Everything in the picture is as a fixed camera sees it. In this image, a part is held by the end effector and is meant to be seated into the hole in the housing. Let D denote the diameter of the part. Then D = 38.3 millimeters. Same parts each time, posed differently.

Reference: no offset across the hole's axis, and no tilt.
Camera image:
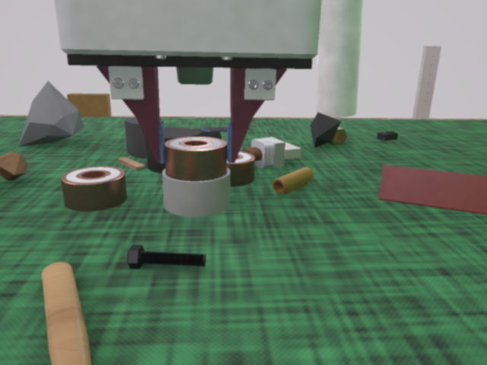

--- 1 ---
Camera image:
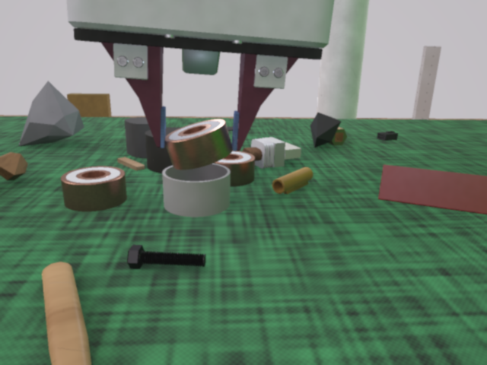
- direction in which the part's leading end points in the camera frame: [0.25, 0.89, 0.37]
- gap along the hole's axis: 9.8 mm

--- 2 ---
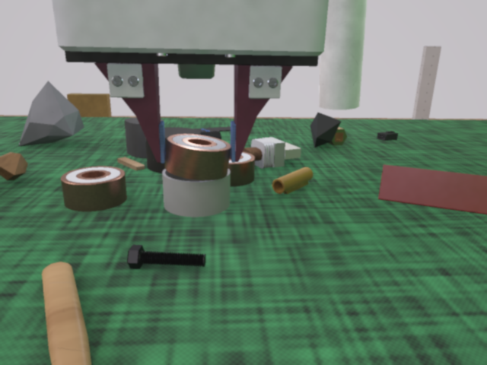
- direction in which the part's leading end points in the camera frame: [-0.15, 0.94, 0.32]
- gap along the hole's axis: 2.7 mm

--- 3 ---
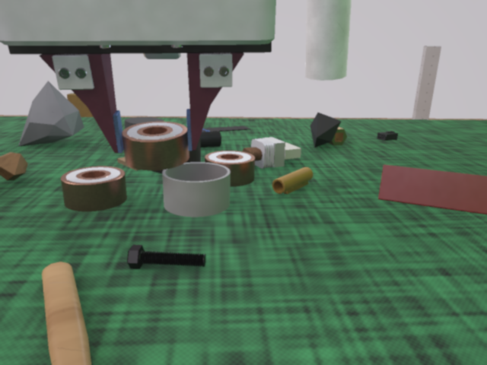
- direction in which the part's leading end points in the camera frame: [-0.01, 0.90, 0.43]
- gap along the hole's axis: 8.9 mm

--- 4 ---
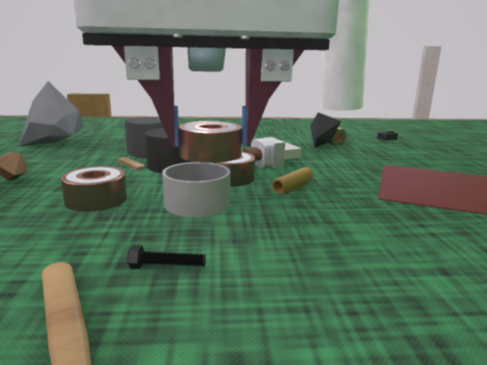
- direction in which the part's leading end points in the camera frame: [-0.02, 0.95, 0.32]
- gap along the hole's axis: 10.9 mm

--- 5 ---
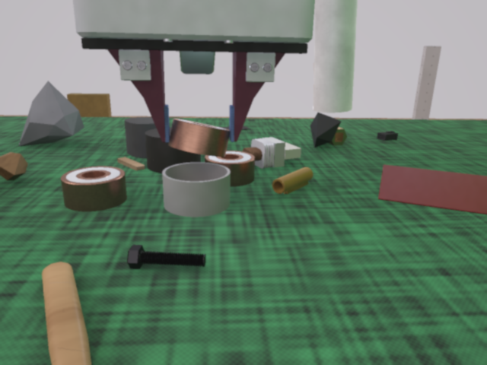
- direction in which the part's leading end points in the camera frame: [-0.21, 0.97, 0.16]
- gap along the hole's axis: 8.7 mm

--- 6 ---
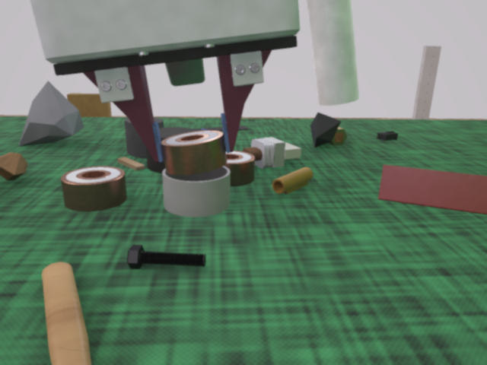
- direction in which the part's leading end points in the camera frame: [0.12, 0.94, 0.32]
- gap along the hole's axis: 4.1 mm

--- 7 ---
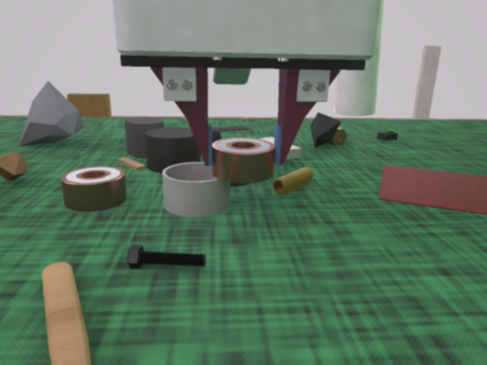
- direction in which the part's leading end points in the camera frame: [-0.02, 0.94, 0.35]
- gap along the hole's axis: 0.8 mm
